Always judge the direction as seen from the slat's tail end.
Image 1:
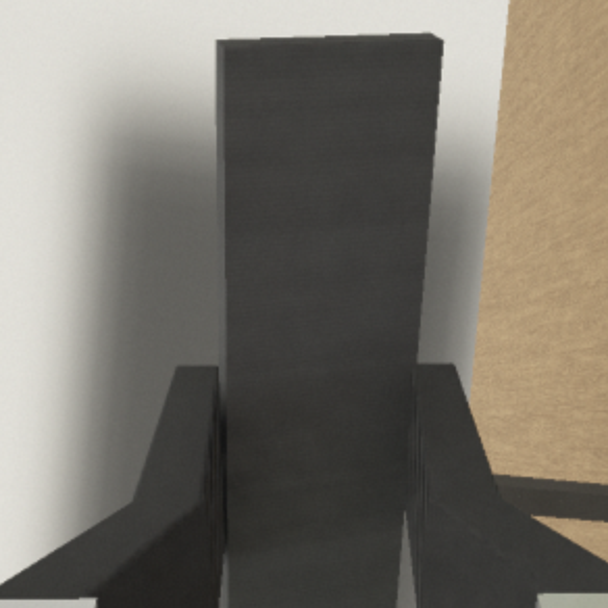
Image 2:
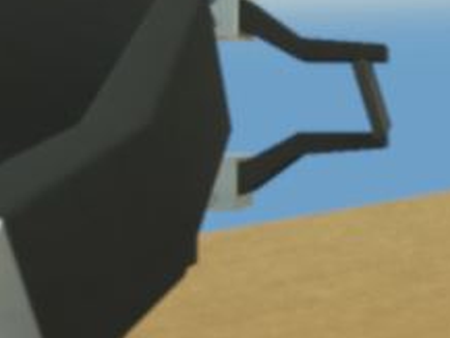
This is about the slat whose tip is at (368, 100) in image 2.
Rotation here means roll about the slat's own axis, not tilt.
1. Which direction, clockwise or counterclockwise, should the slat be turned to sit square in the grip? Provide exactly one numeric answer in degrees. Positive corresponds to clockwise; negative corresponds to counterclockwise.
-18
